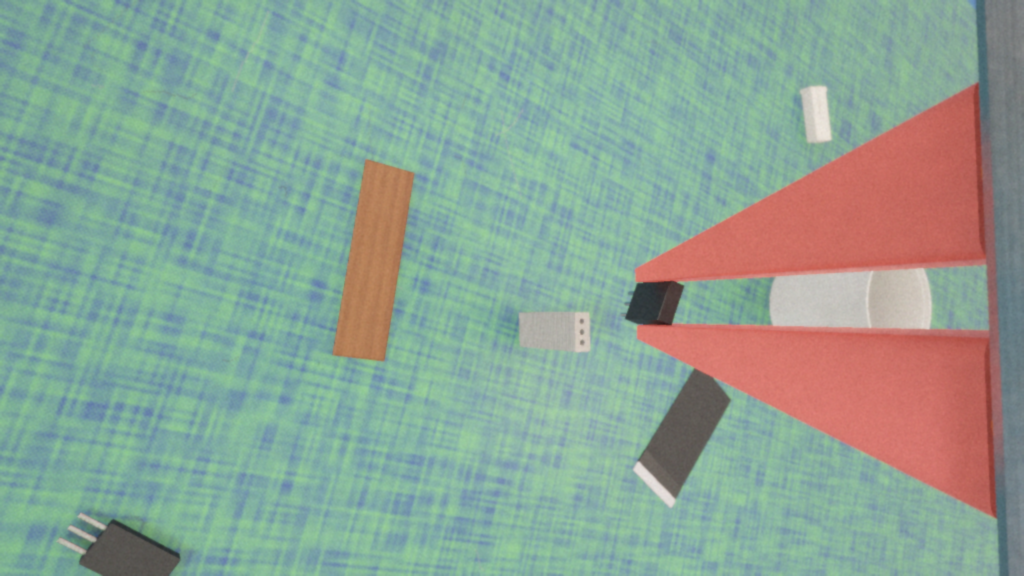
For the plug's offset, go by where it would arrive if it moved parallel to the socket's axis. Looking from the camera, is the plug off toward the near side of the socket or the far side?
Far side

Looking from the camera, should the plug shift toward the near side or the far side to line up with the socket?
Near side

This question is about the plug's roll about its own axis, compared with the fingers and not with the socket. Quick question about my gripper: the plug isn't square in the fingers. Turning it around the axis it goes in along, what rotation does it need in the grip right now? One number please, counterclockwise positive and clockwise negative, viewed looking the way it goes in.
22.0°

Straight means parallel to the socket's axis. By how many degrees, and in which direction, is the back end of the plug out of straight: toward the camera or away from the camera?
16.0°, toward the camera

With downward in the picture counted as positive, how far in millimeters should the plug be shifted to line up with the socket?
+9.2 mm

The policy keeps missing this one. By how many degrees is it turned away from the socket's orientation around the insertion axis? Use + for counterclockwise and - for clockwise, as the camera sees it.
-22.0°
